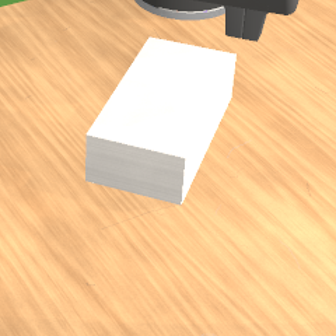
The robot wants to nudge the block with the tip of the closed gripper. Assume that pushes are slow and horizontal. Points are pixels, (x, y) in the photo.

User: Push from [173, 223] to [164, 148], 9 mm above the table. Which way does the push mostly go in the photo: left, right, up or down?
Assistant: up

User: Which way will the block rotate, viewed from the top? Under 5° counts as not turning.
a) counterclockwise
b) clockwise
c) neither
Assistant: c
